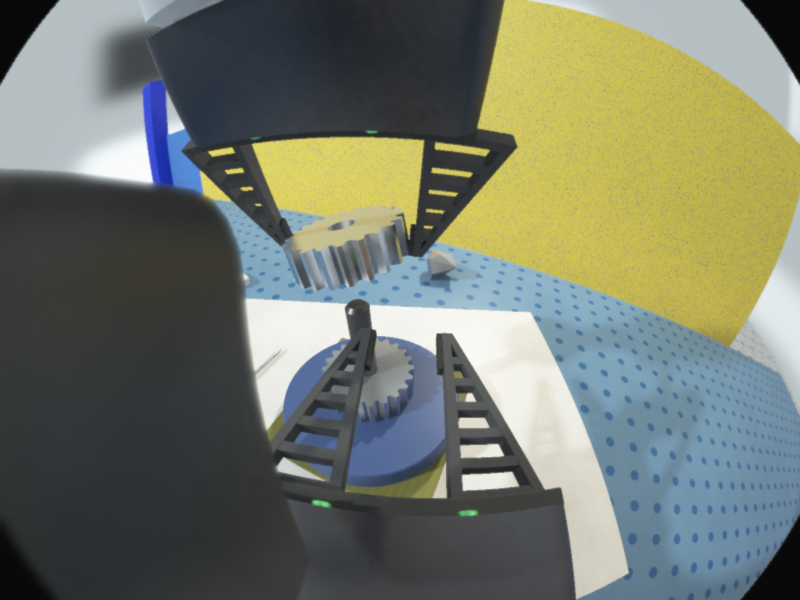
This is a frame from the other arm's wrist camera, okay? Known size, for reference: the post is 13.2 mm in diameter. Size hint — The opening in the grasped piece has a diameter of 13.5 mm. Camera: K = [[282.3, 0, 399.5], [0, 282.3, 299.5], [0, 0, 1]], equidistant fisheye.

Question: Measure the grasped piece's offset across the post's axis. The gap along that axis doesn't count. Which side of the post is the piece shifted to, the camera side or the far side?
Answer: The far side, 4.8 mm.
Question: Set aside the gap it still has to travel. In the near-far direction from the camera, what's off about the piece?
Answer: It's too far from the camera.
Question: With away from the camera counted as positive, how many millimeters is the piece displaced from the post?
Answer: 4.8 mm
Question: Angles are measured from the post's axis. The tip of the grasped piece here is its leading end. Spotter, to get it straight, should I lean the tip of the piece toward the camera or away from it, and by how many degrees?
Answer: Away from the camera, 3°
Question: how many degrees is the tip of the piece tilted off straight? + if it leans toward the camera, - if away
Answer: +3°
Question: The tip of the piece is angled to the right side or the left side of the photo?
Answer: It is angled to the right side.
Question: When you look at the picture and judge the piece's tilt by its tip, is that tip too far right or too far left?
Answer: The tip is too far right.
